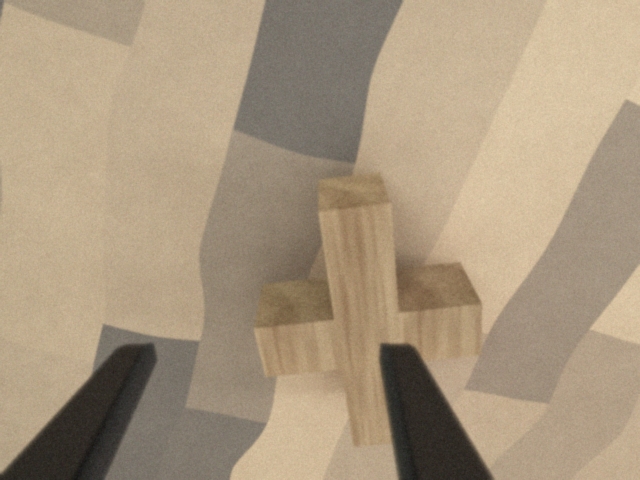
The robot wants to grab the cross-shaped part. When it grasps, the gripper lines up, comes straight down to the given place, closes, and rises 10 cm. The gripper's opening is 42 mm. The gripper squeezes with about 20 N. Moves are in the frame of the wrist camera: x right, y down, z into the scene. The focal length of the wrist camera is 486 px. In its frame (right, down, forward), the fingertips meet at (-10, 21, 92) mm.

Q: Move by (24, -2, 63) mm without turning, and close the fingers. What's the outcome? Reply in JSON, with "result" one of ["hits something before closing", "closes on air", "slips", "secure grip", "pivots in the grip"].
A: {"result": "closes on air"}
